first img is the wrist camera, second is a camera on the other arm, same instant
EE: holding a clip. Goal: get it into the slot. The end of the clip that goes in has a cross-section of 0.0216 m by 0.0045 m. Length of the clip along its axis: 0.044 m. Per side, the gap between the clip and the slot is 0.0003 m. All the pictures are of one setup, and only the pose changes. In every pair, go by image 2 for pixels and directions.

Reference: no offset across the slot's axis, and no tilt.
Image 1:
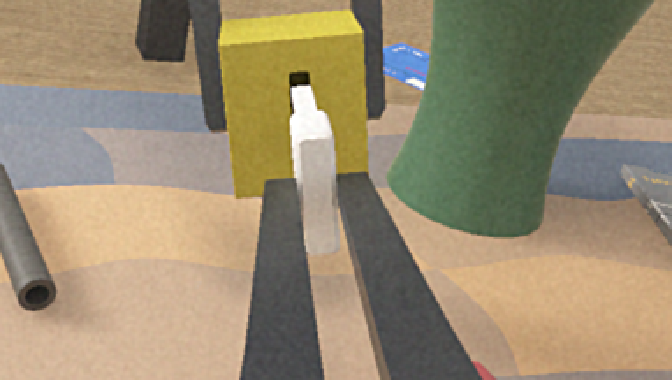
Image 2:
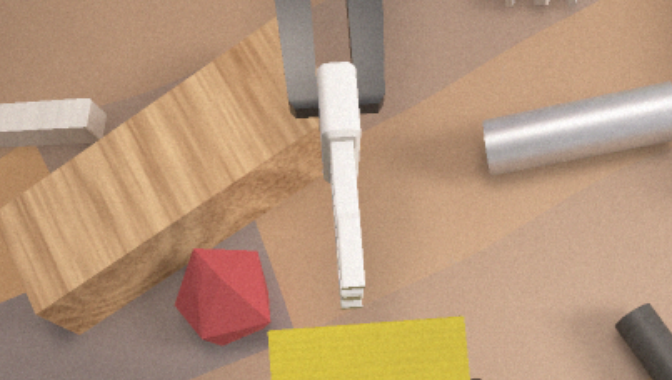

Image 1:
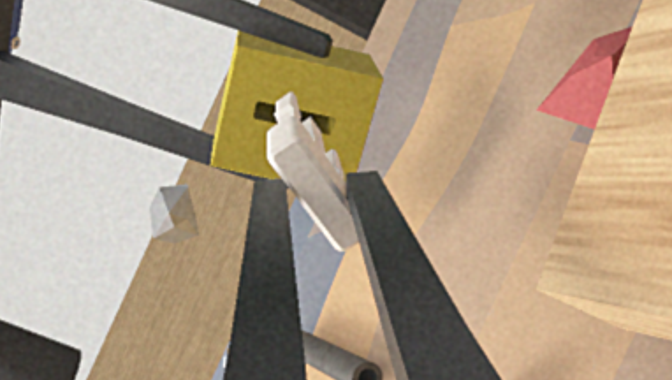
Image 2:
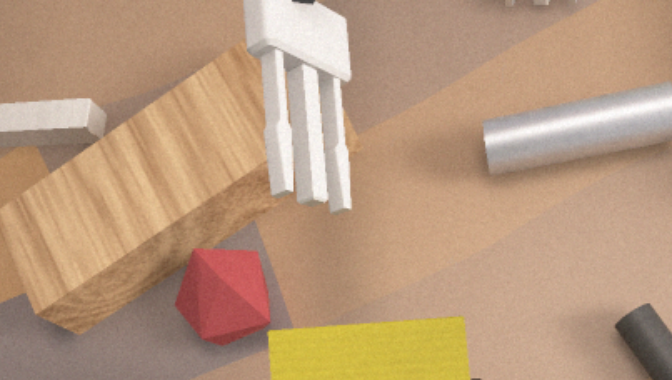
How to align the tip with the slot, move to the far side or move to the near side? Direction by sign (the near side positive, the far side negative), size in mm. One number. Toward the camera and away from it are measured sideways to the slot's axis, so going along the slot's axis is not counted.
0
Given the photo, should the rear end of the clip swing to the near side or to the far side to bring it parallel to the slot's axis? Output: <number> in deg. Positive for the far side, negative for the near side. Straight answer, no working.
0
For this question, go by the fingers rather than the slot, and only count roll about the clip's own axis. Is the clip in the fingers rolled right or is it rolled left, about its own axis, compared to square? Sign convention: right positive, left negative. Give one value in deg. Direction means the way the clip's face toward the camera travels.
+31
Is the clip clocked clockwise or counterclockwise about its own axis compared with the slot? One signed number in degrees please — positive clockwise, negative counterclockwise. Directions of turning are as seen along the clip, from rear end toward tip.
+41
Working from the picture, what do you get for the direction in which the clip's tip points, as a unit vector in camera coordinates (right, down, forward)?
[0.08, 0.99, -0.10]
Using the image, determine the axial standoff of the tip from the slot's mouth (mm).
29 mm

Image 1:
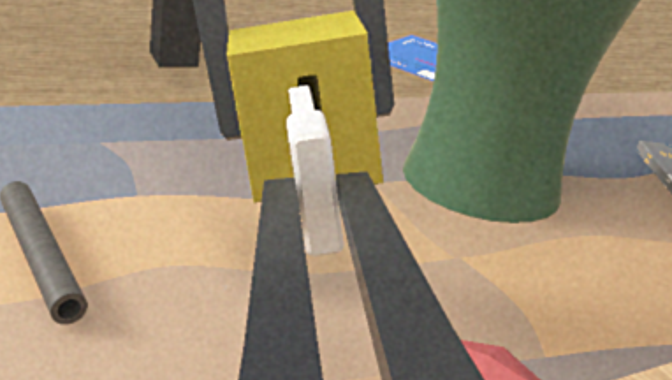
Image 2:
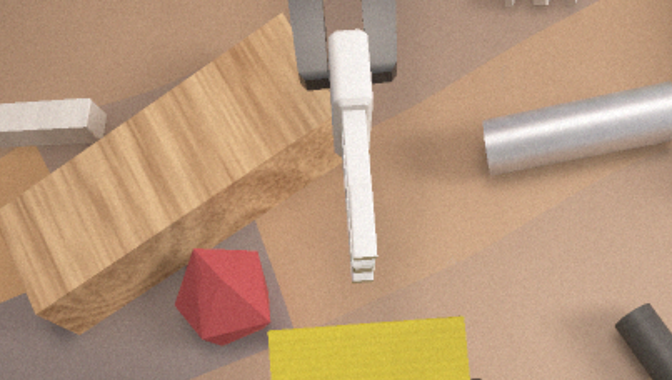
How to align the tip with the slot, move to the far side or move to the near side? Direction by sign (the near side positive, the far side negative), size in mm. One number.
-2
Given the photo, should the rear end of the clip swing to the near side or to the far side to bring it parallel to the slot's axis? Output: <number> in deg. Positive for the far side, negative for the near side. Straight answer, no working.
0
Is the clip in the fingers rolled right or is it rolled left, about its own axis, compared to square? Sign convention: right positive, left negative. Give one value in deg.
+4
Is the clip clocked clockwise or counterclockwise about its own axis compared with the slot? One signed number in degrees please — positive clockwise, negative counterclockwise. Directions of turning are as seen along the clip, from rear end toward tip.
0
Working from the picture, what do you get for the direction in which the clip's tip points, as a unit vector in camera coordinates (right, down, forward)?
[0.08, 0.99, -0.10]
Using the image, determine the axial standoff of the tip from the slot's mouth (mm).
14 mm

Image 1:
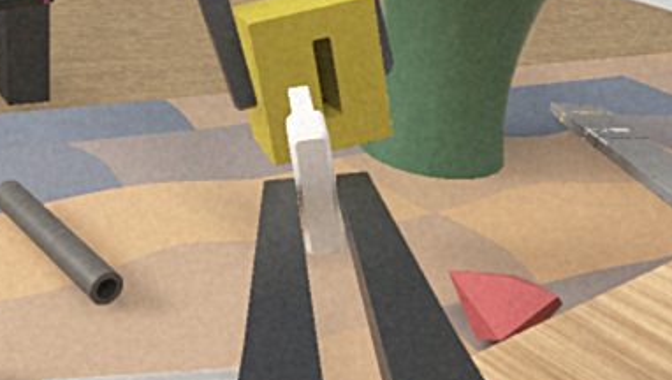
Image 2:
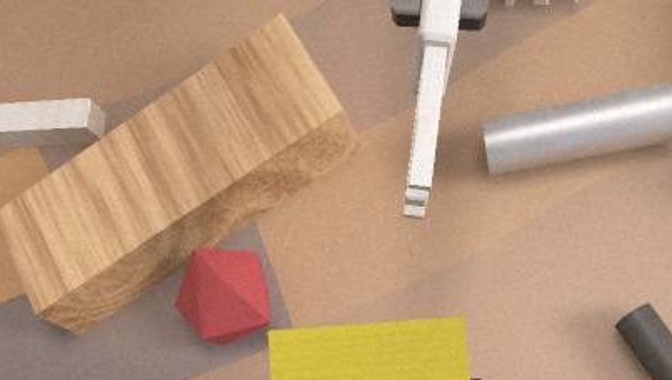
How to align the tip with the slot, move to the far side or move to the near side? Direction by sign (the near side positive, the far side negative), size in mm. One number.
+3
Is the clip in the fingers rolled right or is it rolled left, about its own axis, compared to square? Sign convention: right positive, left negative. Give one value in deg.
+5
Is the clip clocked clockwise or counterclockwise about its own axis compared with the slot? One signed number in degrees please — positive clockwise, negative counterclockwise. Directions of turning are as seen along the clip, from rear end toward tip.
+1
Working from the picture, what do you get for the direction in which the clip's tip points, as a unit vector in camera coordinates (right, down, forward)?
[-0.13, 0.99, -0.10]
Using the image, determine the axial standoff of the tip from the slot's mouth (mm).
29 mm
